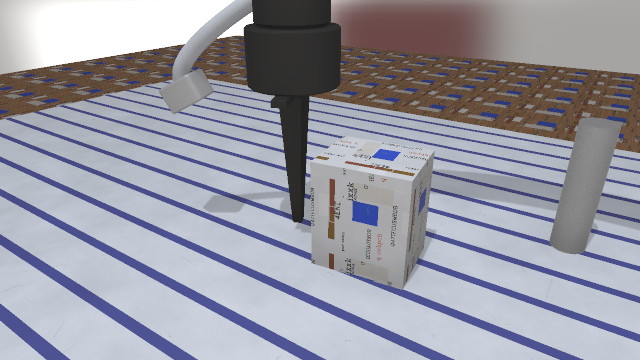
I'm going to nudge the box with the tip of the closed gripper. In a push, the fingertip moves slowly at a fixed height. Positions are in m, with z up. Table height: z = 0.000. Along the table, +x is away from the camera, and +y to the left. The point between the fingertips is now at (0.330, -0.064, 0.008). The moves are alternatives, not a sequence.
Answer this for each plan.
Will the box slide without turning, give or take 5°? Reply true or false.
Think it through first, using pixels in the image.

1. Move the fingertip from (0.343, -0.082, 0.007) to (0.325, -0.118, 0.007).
Center of mass: (371, 208)
Path: (317, 216) to (355, 225)
Looking along the push, its line passes 0.031 m left of the center of mass.
Pushing on the left turns it clockwise.
Answer: false

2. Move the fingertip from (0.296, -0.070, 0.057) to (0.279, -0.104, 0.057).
Center of mass: (371, 208)
Path: (301, 191) to (343, 201)
Looking along the push, its line passes 0.016 m right of the center of mass.
Pushing on the right turns it counterclockwise.
Answer: false

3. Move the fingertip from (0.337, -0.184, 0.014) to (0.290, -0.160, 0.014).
Center of mass: (371, 208)
Path: (422, 212) to (407, 238)
Looking along the push, its line passes 0.027 m left of the center of mass.
Pushing on the left turns it clockwise.
Answer: false

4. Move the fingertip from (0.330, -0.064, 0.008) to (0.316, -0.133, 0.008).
Center of mass: (371, 208)
Path: (298, 221) to (371, 228)
Looking along the push, its line passes 0.031 m left of the center of mass.
Pushing on the left turns it clockwise.
Answer: false

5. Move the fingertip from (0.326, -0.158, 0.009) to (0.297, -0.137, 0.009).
Center of mass: (371, 208)
Path: (397, 222) to (379, 238)
Looking along the push, its line passes 0.001 m left of the center of mass.
That leaves almost no lever to turn it.
Answer: true
